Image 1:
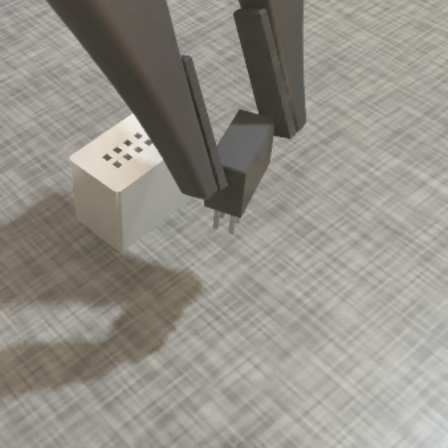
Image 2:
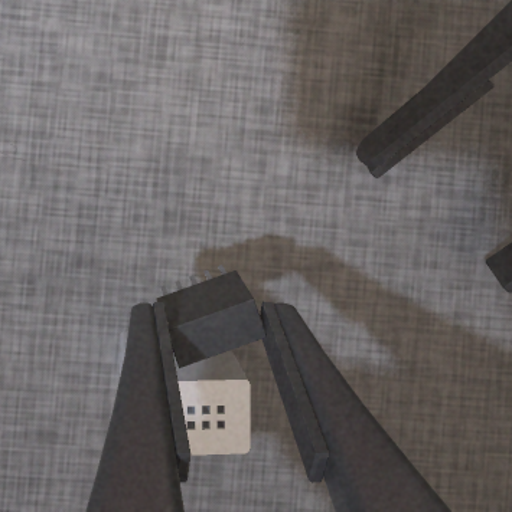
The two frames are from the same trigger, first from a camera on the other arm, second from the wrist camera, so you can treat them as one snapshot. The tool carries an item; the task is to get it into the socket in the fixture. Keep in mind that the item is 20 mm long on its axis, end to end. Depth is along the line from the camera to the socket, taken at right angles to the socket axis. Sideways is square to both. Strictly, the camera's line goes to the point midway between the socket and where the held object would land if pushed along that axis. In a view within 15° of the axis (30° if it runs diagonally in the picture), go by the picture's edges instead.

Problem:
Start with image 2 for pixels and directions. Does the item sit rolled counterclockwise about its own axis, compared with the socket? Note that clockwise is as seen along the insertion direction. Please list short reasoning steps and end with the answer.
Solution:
Across its leading end, its midline runs from (163,296) to (225,274)
Matched to the socket, that would run from (162,285) to (227,285)
So it's rolled about 20° counterclockwise
Answer: Yes

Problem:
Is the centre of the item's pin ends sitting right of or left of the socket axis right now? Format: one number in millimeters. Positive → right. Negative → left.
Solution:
12.8

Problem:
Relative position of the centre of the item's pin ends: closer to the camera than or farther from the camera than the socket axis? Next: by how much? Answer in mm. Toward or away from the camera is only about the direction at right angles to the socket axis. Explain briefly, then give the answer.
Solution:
Image 2: leading end at (194,285), socket at (191,418)
Image 1: leading end at (235,208), socket at (133,145)
Let g be the gap along the axis, d the offset away from image 2's camera, and s the offset to the right in image 2
s ≈ 12.8 mm
In image 2 it looks -22.7 mm out along the axis: 0.6 g + 0.8 d - 0.05 s = -22.7
In image 1 it looks 21.5 mm across the axis (right is positive): -0.92 d - 0.39 s = 21.5
Solving: g = 1.6 mm, d = -28.8 mm
Answer: 28.8 mm closer

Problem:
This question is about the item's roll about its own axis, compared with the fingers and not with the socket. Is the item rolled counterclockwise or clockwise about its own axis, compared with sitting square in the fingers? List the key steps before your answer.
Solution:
Across its leading end, its midline runs from (163,296) to (225,274)
Square in the fingers, that would run from (162,285) to (227,285)
So it's rolled about 20° counterclockwise
Answer: Counterclockwise

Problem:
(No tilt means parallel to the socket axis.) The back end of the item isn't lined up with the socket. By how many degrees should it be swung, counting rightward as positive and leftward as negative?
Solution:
+2°
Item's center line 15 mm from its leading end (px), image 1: (240,157)
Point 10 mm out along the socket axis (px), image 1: (132,114)
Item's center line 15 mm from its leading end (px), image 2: (210,320)
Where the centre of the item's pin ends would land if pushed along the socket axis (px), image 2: (192,281)
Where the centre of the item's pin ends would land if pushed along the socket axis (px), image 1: (234,213)
